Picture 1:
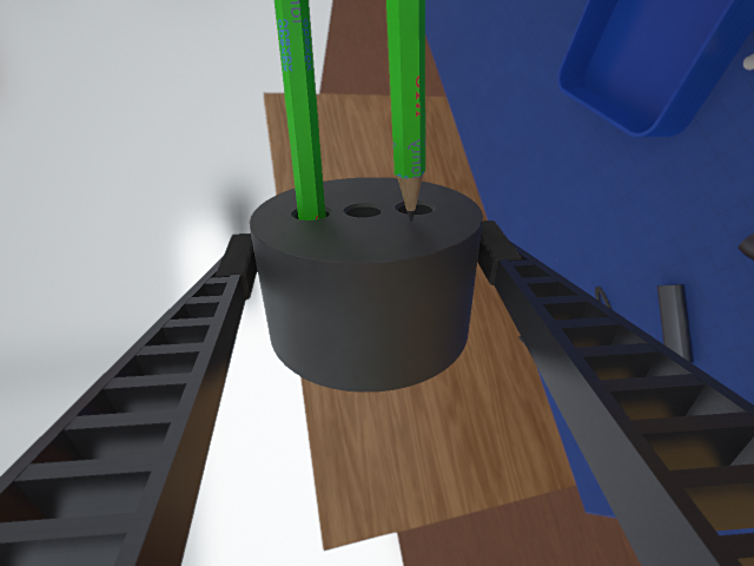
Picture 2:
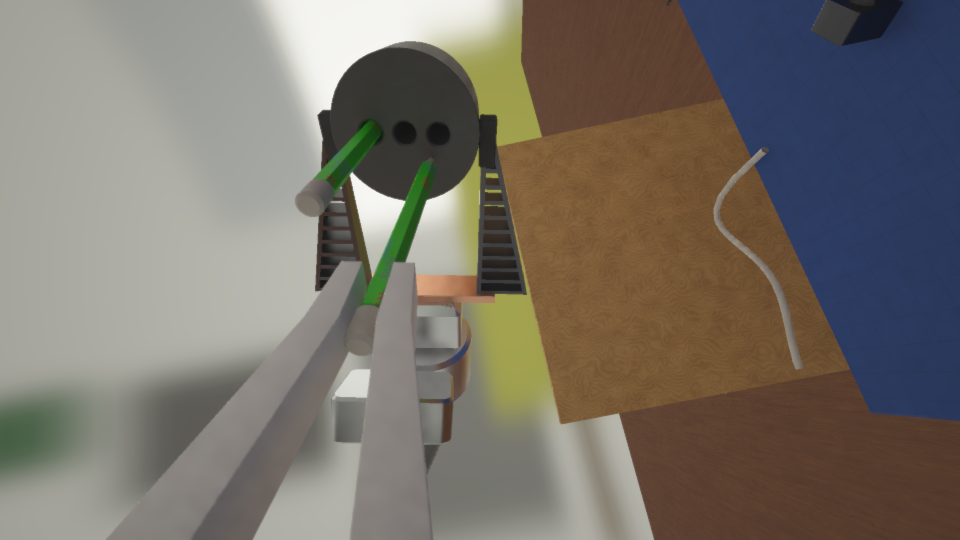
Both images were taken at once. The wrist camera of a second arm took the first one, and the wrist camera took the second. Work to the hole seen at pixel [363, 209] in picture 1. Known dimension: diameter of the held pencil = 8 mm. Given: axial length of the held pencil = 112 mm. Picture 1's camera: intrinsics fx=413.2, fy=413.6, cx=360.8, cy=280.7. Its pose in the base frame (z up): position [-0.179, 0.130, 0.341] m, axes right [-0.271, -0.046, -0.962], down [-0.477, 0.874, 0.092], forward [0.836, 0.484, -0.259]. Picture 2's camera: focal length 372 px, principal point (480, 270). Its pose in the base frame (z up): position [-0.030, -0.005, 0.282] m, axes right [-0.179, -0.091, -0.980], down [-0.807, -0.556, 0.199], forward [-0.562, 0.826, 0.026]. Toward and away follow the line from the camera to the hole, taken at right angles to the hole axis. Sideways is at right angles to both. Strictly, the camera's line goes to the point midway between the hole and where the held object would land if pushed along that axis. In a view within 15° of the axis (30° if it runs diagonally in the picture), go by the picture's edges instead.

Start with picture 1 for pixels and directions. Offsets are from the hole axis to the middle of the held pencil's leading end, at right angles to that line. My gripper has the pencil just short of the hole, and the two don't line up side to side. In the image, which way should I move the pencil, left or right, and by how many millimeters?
Left, 13.3 mm
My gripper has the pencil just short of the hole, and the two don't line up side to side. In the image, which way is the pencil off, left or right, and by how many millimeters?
Right, 13.3 mm
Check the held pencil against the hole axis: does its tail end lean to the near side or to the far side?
Near side
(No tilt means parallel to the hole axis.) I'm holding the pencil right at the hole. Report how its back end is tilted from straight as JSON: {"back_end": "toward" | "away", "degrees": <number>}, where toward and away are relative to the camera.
{"back_end": "toward", "degrees": 5}
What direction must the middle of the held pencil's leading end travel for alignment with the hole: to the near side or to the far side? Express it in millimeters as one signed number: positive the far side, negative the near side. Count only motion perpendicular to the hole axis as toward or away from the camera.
8.8
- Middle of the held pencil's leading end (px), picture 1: (411, 220)
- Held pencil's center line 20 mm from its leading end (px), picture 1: (409, 146)
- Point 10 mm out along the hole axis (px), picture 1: (362, 175)
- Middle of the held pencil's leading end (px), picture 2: (433, 157)
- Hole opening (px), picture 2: (404, 133)
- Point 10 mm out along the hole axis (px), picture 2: (401, 139)
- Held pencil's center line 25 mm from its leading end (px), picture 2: (423, 181)
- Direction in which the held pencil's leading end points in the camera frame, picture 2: [0.06, -0.63, 0.78]
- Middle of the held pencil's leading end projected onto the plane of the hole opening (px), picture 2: (433, 157)
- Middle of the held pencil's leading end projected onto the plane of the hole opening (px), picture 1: (411, 220)
